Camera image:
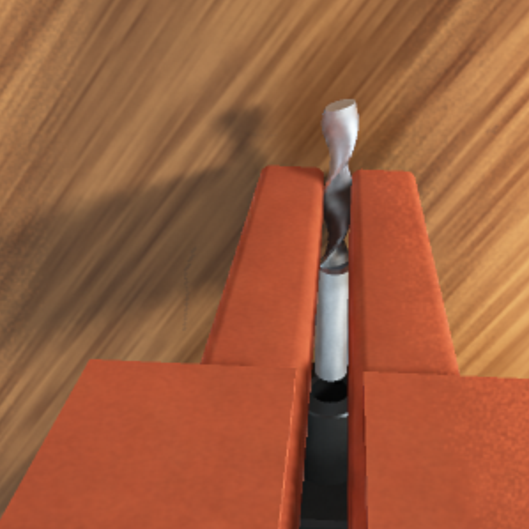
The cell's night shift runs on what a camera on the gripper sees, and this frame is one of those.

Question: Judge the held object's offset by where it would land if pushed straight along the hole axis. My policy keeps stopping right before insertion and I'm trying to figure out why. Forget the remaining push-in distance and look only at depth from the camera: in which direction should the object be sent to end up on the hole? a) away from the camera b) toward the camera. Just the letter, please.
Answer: b
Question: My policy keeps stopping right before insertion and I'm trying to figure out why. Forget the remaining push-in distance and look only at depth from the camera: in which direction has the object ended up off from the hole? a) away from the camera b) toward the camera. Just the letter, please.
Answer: a
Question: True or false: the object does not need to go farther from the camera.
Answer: True
